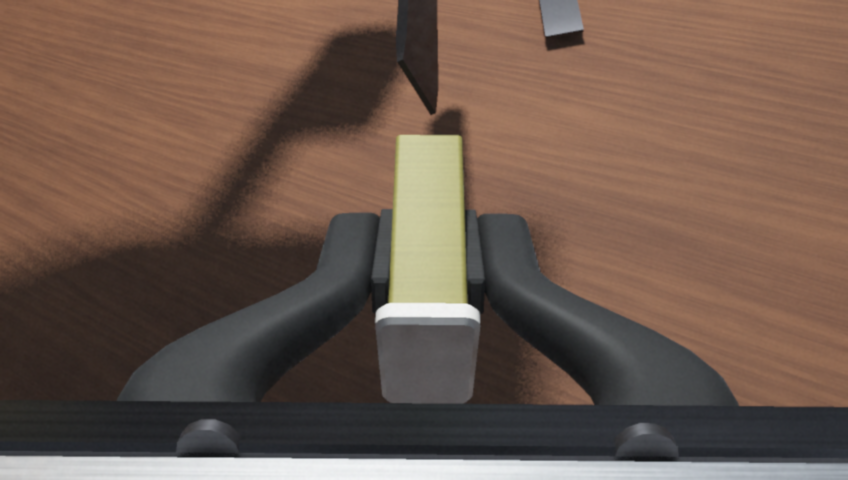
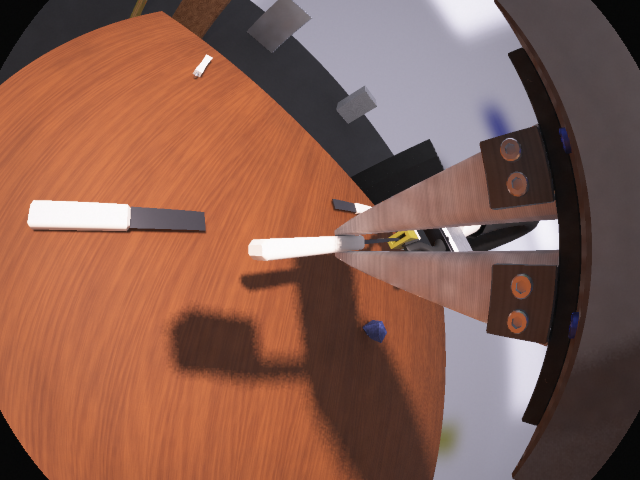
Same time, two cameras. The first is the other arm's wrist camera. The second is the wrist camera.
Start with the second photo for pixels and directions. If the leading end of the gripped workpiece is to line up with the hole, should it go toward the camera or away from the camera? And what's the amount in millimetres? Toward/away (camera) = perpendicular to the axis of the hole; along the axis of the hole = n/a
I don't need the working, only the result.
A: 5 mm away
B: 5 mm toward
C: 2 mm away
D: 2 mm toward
C
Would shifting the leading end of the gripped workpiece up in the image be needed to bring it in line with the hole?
Yes
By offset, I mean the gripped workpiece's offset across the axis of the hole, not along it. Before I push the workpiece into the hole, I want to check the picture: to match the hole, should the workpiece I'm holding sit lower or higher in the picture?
higher
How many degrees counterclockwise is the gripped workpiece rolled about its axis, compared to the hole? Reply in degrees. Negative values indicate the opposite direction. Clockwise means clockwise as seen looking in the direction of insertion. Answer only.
-28
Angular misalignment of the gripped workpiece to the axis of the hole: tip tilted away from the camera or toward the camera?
Toward
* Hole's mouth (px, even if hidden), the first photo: (428, 181)
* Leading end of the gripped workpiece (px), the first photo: (417, 88)
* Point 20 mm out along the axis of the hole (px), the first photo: (429, 98)
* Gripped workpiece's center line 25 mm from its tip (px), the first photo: (418, 19)
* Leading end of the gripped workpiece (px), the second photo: (391, 239)
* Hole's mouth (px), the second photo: (398, 238)
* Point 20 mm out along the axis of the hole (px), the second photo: (390, 237)
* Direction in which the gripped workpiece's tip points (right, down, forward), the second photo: [0.69, -0.04, 0.72]
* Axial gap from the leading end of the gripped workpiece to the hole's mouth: 22 mm
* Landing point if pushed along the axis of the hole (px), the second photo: (400, 240)
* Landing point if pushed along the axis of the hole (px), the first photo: (415, 177)
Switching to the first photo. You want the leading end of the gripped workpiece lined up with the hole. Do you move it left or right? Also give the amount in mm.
Right, 2 mm
